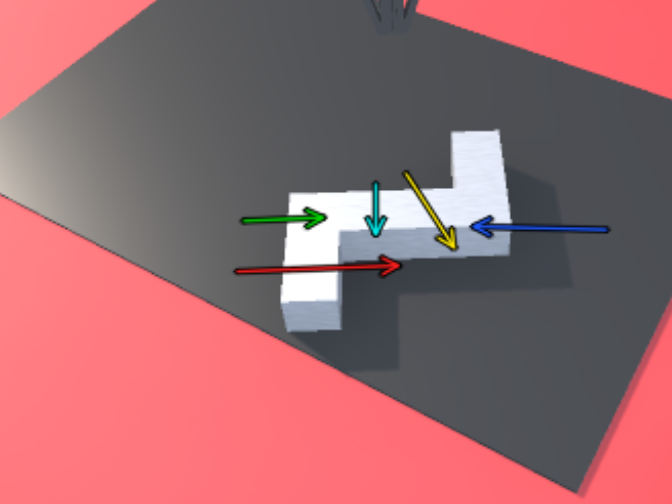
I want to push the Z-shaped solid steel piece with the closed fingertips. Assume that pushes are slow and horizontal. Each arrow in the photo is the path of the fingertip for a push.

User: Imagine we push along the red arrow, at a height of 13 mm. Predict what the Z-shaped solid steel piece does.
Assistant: It slides, and turns counterclockwise by about 25° (seen from above).
